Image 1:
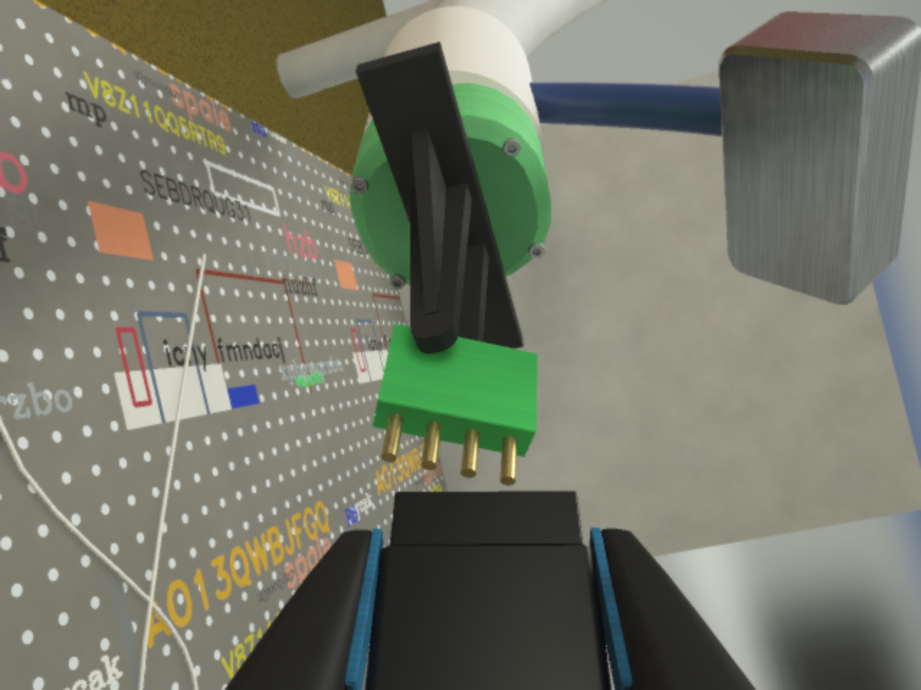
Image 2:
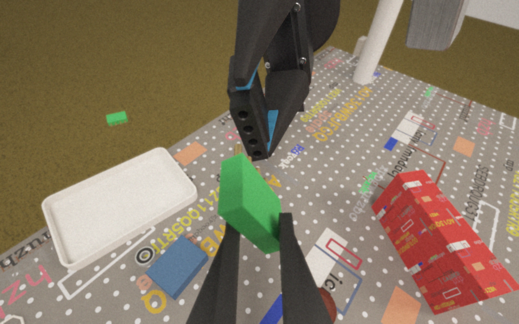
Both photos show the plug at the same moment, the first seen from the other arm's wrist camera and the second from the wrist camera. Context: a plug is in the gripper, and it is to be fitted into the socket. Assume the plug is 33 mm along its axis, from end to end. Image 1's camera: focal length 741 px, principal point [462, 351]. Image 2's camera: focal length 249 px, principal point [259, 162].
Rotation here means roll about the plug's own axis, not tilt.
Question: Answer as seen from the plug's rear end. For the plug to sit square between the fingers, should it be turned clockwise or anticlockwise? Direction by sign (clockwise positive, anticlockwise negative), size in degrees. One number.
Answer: 28
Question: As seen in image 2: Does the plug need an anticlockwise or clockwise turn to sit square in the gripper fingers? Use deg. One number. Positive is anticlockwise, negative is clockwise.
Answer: -28
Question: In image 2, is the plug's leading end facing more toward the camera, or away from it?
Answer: away
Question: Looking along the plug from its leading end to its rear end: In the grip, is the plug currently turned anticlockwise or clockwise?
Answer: clockwise
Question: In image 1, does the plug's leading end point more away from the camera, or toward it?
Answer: toward
